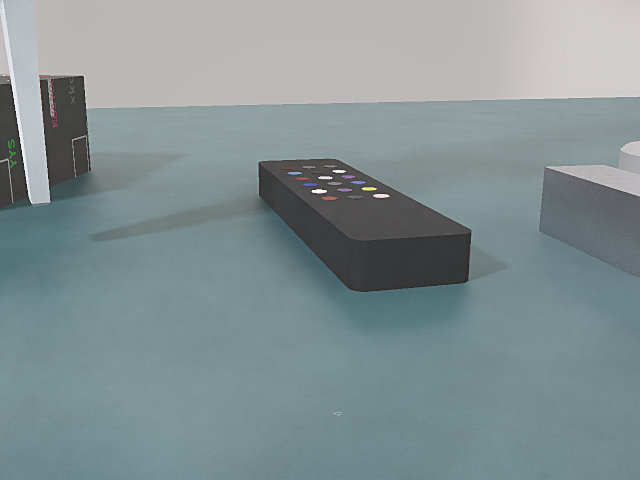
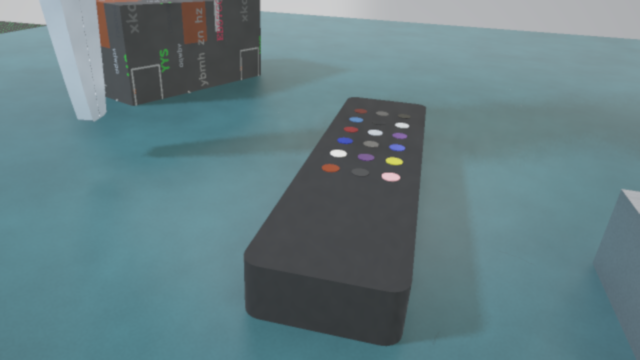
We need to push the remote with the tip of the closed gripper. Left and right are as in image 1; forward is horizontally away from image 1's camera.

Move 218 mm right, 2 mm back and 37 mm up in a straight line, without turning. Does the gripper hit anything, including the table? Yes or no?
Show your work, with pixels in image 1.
Path of the gripper's tip: (39, 203) to (582, 115)
Height above the table: 20 mm to 57 mm
Nothing is in the way.
Answer: No
